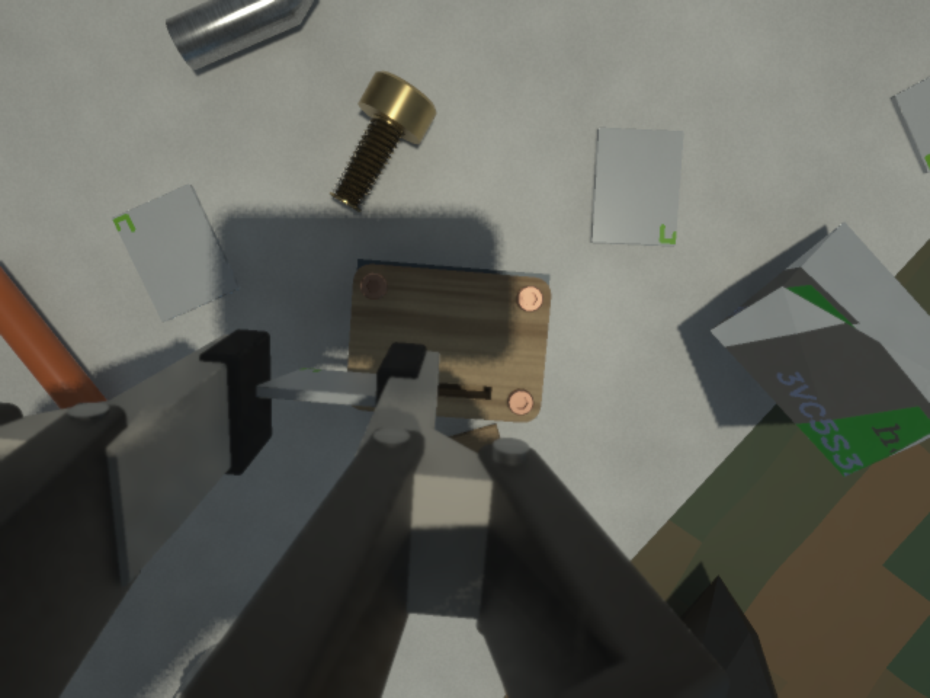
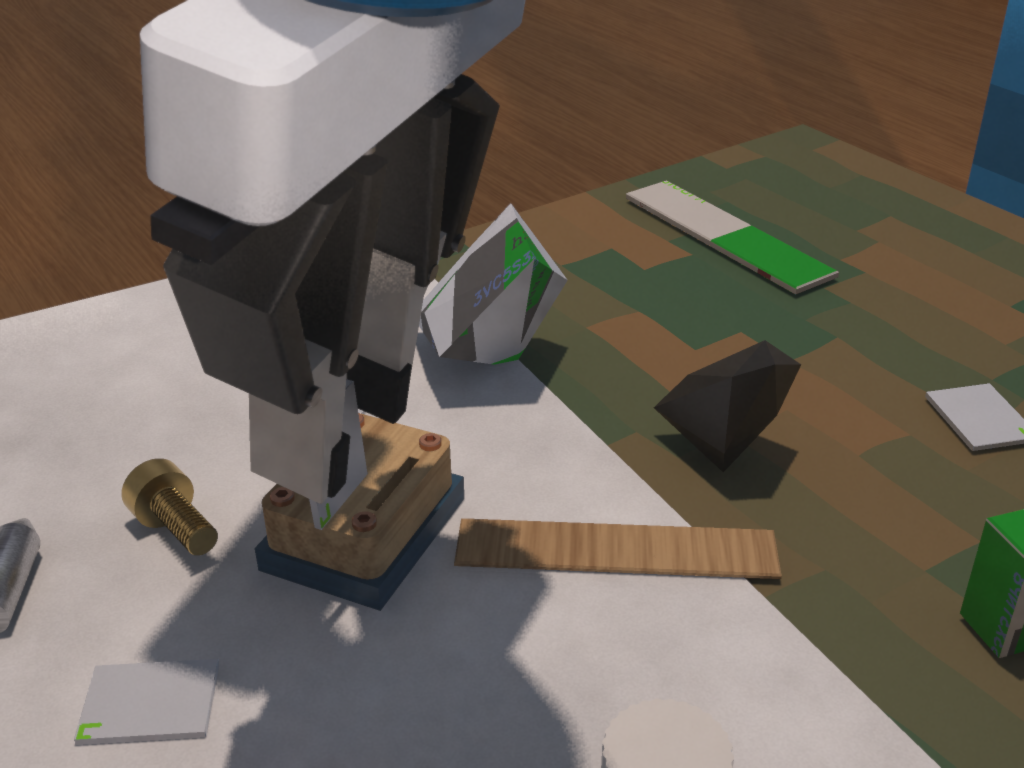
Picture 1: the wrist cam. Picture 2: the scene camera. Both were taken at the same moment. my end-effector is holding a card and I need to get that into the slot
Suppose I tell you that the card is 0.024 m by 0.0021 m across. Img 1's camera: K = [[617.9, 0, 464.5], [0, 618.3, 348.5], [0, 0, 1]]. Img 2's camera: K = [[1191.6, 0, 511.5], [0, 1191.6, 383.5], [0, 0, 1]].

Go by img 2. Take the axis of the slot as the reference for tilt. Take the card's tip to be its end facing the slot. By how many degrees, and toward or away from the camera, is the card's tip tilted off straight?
2 degrees, away from the camera.
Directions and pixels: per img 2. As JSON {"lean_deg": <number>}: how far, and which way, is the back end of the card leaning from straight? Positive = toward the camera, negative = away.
{"lean_deg": 2}
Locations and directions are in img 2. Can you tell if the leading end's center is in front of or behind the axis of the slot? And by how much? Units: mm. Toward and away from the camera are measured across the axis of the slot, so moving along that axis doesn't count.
16 mm in front
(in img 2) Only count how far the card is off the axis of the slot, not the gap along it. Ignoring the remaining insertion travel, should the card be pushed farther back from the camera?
Yes.
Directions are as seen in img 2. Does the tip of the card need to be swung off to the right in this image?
No.
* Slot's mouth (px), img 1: [442, 389]
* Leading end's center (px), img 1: [352, 376]
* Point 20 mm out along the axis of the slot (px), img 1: [440, 404]
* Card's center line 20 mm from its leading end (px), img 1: [333, 388]
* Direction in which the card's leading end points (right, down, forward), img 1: [0.02, -0.08, 1.00]
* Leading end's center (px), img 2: [341, 500]
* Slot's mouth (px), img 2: [393, 482]
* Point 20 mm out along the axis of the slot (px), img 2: [388, 426]
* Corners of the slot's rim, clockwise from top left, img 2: [408, 456], [419, 458], [376, 510], [365, 507]
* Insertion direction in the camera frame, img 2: [0.01, 0.83, 0.56]
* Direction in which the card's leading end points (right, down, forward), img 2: [0.04, 0.81, 0.59]
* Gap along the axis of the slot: 9 mm
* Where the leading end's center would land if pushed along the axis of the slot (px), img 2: [344, 525]
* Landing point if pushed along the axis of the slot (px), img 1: [358, 371]
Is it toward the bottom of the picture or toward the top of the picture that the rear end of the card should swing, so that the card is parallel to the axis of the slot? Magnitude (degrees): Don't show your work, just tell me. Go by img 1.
1° down
